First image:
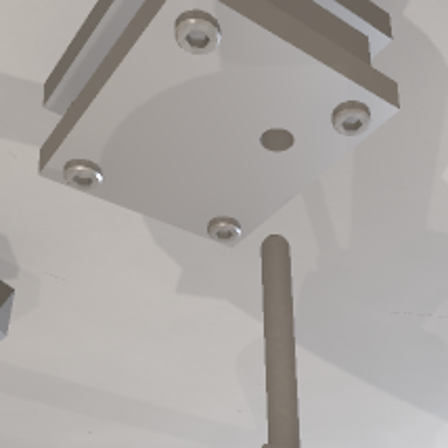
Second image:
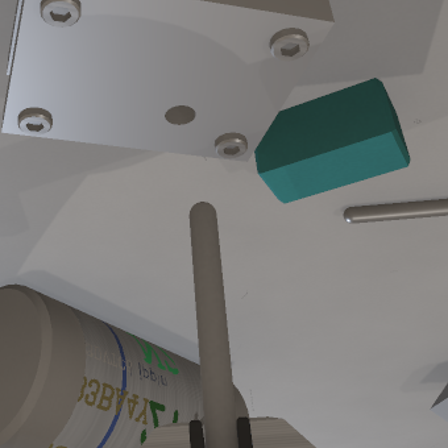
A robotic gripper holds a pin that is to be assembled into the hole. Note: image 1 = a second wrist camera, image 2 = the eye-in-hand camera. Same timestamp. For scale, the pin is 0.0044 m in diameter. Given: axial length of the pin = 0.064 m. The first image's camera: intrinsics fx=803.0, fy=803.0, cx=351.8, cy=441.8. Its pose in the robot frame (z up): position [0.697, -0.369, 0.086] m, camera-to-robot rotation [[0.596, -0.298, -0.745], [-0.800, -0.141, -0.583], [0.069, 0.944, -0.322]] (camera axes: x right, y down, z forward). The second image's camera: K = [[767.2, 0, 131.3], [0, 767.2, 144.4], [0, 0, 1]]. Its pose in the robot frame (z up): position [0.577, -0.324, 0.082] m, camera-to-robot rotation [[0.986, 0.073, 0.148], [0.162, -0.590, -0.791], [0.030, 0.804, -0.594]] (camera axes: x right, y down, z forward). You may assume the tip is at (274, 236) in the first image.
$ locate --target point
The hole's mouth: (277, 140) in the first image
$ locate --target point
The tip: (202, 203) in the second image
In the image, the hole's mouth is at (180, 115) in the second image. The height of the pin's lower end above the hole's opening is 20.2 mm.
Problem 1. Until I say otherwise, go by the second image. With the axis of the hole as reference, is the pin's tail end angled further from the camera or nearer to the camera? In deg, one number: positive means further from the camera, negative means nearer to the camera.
0.3
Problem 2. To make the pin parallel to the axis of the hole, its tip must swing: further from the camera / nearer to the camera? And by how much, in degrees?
0.3 degrees further
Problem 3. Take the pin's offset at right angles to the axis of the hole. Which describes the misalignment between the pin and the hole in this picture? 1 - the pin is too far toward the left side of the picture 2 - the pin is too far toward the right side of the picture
2
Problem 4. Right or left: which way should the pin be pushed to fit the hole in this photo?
It should be pushed to the left.
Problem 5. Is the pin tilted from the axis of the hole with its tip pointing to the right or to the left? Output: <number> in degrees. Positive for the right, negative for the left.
0.7
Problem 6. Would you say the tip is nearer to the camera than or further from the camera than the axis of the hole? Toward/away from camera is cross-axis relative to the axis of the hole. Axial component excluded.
Nearer
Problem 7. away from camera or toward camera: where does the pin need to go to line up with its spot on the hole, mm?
away from camera, 1.8 mm
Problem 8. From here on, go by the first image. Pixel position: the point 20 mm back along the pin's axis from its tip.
(280, 356)
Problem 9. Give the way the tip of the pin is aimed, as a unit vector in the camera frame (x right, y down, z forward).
[-0.07, -0.95, 0.31]
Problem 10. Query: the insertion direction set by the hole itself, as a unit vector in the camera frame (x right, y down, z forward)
[-0.07, -0.94, 0.32]
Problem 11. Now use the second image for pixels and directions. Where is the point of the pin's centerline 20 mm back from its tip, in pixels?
(211, 319)
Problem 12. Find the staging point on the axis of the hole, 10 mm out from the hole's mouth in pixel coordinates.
(184, 160)
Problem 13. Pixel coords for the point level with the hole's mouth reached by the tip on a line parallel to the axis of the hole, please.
(192, 107)
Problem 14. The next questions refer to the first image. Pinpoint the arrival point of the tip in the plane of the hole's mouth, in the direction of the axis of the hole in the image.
(270, 128)
